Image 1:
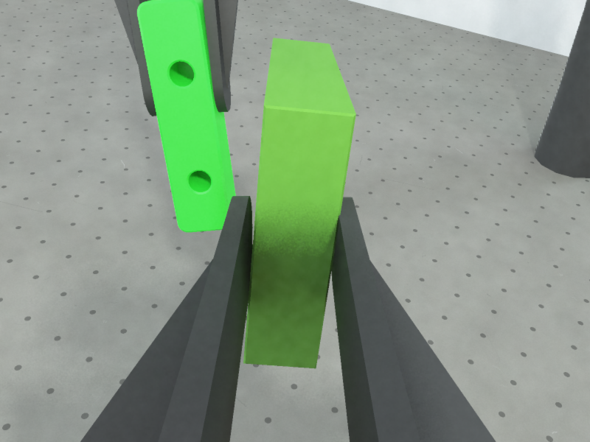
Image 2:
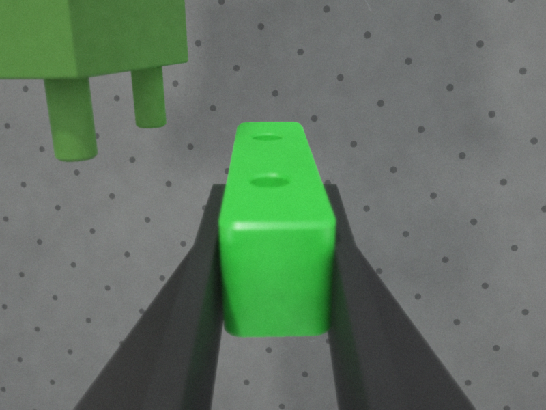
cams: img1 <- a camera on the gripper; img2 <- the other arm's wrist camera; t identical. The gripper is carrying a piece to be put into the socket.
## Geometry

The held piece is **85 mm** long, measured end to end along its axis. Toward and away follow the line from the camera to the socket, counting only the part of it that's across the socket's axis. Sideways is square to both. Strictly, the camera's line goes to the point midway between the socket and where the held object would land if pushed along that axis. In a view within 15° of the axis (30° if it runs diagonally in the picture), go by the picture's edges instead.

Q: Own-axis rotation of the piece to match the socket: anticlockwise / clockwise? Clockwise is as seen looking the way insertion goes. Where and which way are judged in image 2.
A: Anticlockwise

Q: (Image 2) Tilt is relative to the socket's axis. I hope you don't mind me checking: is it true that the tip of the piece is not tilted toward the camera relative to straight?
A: No

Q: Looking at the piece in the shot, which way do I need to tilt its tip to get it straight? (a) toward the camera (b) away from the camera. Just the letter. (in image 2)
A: b

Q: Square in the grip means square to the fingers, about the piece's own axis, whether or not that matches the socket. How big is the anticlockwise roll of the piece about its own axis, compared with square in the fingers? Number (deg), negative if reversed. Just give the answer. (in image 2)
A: -5
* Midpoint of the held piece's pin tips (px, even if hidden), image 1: (290, 122)
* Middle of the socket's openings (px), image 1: (190, 130)
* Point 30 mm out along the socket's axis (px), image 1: (173, 158)
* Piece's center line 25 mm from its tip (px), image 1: (291, 148)
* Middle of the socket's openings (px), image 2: (268, 155)
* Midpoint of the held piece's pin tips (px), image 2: (119, 139)
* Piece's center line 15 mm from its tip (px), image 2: (112, 72)
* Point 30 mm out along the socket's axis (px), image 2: (267, 20)
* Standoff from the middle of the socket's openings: 4.3 mm
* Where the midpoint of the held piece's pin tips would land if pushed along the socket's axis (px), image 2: (121, 157)
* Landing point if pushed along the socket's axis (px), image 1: (291, 118)
